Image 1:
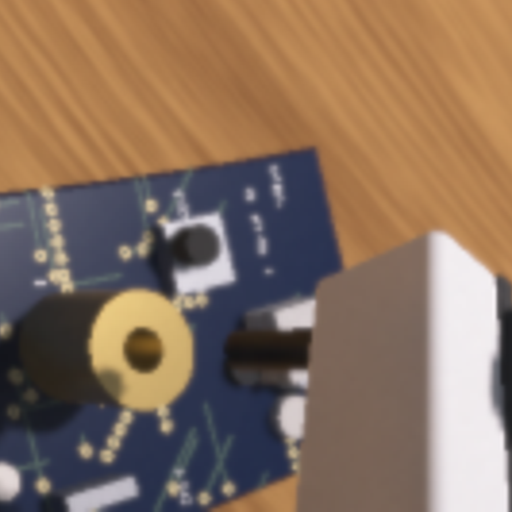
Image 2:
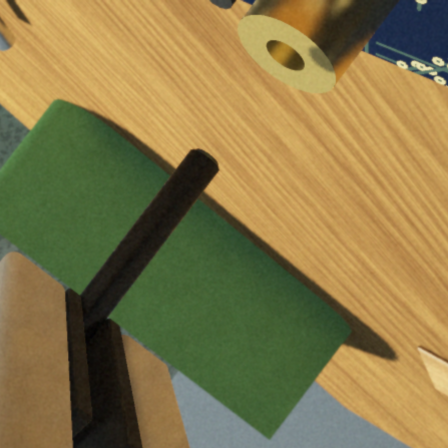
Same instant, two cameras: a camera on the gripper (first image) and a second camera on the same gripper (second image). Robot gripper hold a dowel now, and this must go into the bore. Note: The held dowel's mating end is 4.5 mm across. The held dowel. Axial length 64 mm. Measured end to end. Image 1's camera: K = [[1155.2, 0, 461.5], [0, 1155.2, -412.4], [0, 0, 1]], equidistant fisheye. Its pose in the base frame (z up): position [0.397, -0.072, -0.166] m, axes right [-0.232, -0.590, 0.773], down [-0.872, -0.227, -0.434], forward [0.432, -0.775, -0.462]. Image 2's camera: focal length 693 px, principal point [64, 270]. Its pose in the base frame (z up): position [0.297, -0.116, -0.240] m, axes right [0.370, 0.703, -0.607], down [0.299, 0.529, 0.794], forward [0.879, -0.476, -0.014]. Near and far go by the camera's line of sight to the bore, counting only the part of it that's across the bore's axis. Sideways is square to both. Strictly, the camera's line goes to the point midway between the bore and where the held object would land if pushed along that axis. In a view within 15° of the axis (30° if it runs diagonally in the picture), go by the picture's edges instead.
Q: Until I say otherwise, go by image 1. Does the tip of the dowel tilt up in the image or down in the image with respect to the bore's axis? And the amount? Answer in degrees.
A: 0°
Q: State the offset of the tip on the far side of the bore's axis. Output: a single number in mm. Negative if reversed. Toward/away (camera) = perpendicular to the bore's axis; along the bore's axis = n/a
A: 0.1
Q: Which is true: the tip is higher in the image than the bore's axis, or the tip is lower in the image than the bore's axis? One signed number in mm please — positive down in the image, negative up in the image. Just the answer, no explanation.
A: -0.2
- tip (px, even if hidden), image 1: [236, 350]
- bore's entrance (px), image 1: [143, 350]
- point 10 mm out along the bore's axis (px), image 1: [198, 351]
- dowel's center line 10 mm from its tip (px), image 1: [303, 349]
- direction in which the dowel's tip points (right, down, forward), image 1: [-0.77, 0.44, 0.46]
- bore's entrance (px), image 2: [285, 55]
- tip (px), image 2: [207, 156]
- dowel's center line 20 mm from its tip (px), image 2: [112, 282]
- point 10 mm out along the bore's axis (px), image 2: [237, 118]
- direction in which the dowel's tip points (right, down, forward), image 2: [0.61, -0.80, 0.01]
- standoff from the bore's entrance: 16.2 mm
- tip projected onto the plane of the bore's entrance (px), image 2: [284, 55]
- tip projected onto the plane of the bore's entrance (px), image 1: [144, 348]
